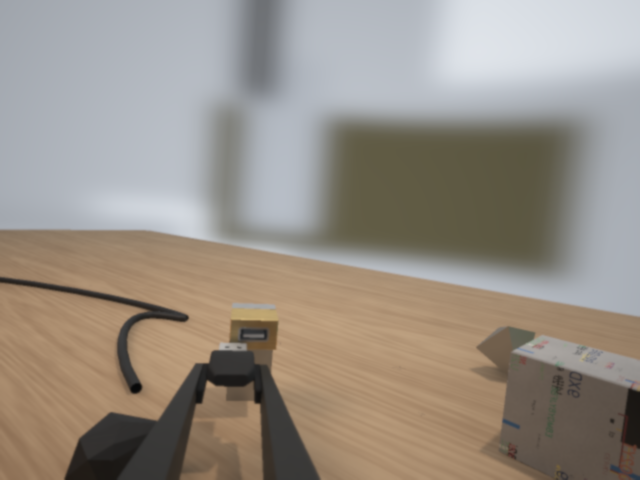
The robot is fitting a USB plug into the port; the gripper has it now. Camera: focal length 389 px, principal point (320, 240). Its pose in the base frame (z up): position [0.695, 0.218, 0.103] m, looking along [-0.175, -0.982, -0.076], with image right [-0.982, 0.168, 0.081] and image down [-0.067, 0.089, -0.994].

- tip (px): (232, 347)
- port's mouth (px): (253, 334)
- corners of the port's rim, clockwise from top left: (240, 329), (267, 329), (267, 340), (239, 339)
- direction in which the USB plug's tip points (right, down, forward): [-0.20, -0.10, 0.98]
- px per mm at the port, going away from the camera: 2.1
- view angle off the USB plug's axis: 21°
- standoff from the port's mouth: 3 mm
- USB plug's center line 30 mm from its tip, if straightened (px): (230, 375)
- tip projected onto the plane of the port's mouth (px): (233, 345)

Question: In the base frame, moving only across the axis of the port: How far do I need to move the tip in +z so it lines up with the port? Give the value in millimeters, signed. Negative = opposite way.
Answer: 5

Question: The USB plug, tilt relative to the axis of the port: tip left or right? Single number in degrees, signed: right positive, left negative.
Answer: -1

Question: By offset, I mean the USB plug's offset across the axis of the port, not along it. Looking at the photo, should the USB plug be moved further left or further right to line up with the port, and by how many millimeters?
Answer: Further right, 9 mm

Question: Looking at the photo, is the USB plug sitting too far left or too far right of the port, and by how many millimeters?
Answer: Too far left, 9 mm

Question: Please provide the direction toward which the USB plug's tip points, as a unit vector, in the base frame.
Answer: [0.03, -1.00, 0.00]

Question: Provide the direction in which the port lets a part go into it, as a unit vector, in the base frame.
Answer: [0.02, -1.00, 0.00]

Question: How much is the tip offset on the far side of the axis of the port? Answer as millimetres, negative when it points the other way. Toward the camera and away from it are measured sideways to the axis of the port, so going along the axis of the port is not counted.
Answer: 5

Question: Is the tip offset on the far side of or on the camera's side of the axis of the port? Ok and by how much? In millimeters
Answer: far side, 5 mm

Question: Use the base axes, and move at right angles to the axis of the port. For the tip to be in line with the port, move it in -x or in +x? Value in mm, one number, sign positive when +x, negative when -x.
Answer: -9
